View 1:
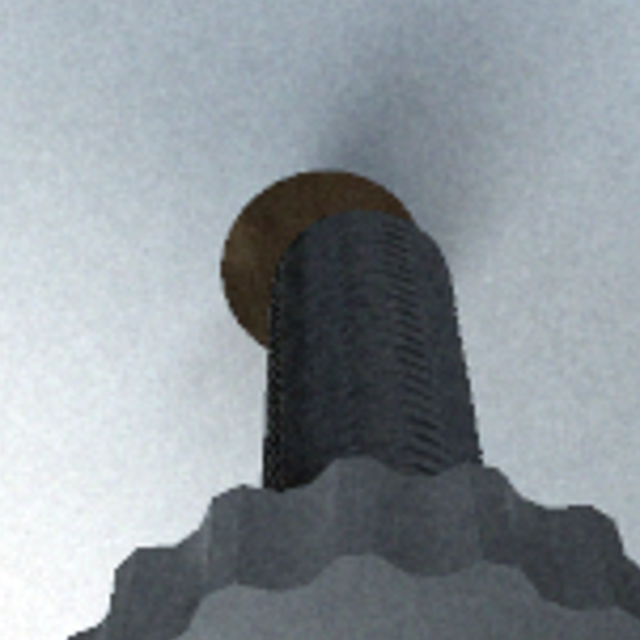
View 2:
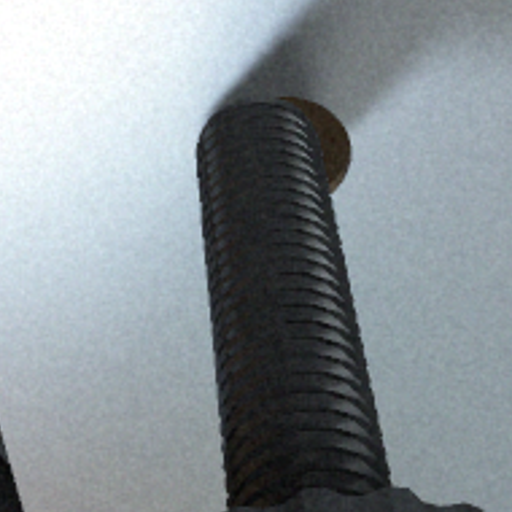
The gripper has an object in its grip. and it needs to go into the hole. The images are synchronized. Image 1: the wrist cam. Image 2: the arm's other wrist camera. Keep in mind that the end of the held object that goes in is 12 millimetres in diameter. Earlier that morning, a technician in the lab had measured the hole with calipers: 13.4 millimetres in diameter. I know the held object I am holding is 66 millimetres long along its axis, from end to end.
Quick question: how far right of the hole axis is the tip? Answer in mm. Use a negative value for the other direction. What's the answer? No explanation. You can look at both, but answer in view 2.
-2.3
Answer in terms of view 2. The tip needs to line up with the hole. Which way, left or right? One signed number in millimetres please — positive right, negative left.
2.3
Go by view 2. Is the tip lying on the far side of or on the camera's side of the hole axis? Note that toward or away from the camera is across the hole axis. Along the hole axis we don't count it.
camera's side
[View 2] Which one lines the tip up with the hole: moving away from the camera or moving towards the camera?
away
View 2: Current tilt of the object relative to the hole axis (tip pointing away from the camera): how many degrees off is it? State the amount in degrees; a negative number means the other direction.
1.5
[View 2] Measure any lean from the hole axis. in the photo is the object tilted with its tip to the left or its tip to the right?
left
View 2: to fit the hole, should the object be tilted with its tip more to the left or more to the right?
right
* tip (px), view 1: [360, 291]
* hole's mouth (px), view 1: [323, 268]
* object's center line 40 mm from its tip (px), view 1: [377, 576]
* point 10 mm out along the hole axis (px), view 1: [334, 318]
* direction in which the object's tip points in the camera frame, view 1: [0.06, -0.40, 0.92]
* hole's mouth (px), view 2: [281, 156]
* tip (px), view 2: [256, 147]
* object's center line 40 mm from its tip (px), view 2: [301, 446]
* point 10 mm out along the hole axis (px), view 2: [285, 220]
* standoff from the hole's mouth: 0.5 mm
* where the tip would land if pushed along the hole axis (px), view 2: [256, 144]
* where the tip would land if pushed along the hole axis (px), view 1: [359, 288]
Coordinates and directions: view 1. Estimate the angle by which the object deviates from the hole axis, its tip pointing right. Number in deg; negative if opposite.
3.8
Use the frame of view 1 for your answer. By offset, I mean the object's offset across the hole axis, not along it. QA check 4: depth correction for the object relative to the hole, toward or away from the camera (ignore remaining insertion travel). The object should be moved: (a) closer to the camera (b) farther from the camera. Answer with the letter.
a
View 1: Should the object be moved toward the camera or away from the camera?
toward the camera
